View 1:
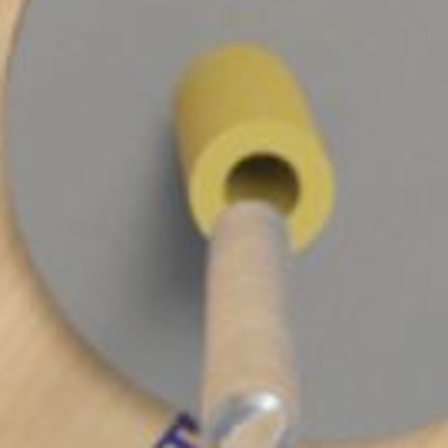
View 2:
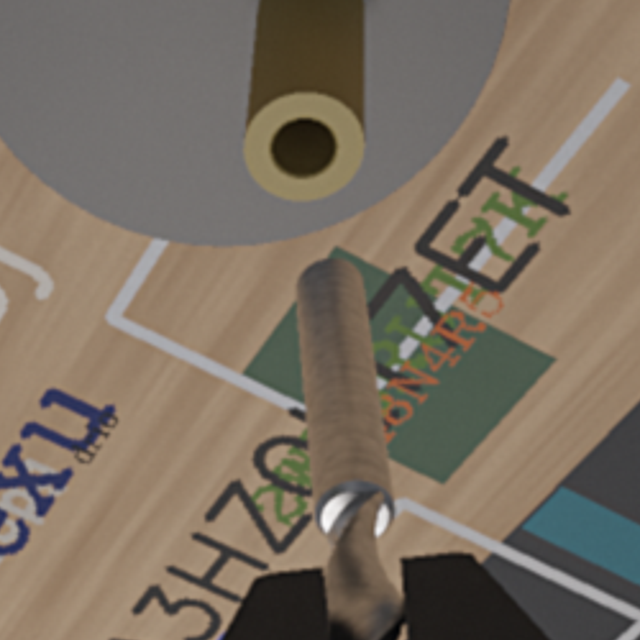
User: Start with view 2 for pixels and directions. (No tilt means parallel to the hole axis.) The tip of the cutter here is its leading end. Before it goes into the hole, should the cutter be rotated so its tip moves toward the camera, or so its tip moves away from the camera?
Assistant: It should be rotated so its tip moves toward the camera.

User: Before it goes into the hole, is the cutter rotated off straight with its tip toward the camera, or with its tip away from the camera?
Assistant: It's rotated with its tip away from the camera.

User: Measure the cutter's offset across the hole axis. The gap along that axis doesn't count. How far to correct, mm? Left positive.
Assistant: 3 mm

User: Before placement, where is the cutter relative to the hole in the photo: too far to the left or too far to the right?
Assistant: It's too far to the right.

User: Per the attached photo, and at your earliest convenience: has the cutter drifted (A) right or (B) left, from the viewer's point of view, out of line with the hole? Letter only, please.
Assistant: A

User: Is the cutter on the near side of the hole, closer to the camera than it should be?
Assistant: No

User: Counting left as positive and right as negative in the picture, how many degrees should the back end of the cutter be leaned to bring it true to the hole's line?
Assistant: 4°

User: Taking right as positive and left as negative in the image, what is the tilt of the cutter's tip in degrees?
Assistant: -4°

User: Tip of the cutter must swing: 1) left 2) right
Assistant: 2
